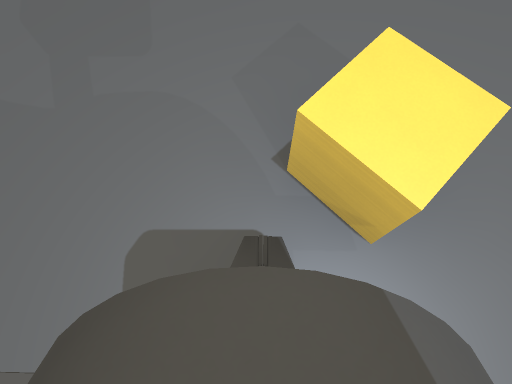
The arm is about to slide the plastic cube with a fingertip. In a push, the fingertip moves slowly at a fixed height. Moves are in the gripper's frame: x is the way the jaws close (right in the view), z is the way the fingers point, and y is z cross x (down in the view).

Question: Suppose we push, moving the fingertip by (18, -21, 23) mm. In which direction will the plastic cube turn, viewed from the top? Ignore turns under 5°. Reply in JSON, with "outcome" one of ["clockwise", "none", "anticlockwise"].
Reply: {"outcome": "clockwise"}
